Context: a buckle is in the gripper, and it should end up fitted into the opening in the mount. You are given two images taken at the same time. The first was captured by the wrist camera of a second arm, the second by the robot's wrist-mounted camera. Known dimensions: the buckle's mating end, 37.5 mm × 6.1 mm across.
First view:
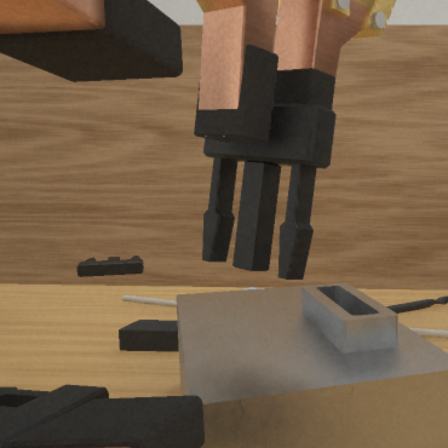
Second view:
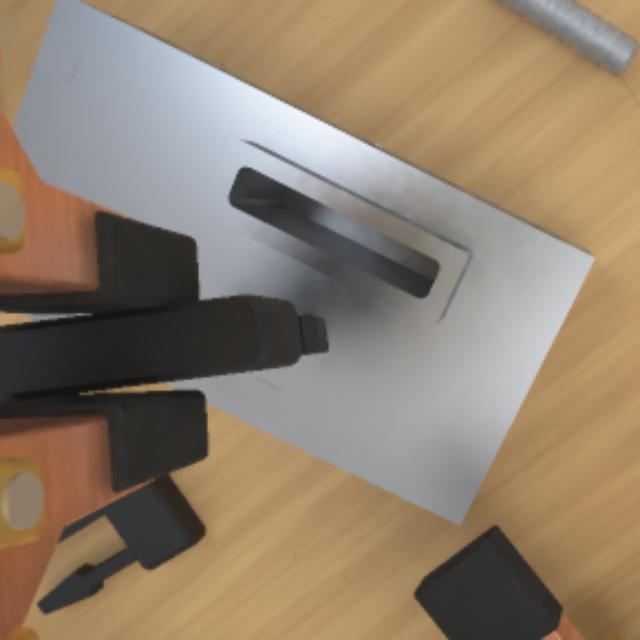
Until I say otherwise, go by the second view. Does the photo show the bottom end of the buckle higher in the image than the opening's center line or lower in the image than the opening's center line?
Lower

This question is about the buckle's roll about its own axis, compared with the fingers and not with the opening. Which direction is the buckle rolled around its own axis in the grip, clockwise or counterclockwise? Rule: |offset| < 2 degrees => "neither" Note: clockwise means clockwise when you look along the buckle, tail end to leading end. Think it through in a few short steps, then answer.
Across its leading end, its midline runs from (226,329) to (231,364)
Square in the fingers, that would run from (228,329) to (230,364)
So it's rolled about 5° counterclockwise
Final answer: Counterclockwise

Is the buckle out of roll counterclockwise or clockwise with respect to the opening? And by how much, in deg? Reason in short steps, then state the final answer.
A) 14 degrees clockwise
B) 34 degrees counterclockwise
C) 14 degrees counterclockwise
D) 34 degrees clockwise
Across its leading end, its midline runs from (226,329) to (231,364)
Matched to the opening, that would run from (237,331) to (221,362)
So it's rolled about 34° counterclockwise
Final answer: B

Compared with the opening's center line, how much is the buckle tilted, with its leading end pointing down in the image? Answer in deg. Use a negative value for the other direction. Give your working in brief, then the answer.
Leading end at (229,347)
30 mm back along its center line: (145,350)
If it were straight, that would be at (139,382)
The difference has a component of 29.4 px up in the image
At about 7.55 px/mm, that's 29.4 / 7.55 = 3.9 mm
Its tail end leans asin(3.9 / 30) = 7° that way, so its leading end points down in the image
Final answer: 7

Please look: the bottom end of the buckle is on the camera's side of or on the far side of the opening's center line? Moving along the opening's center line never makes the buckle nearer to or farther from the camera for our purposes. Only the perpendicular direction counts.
Far side

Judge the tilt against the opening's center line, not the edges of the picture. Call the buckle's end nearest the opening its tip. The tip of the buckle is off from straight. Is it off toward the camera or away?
away
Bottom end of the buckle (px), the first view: (250,269)
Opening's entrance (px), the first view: (344,299)
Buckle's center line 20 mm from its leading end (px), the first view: (259,195)
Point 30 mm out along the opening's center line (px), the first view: (343,190)
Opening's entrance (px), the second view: (334,233)
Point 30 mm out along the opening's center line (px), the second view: (274,237)
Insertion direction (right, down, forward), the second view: [0.06, -0.19, 0.98]
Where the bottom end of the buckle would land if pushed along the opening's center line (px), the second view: (249,339)
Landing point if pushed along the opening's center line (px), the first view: (251,301)
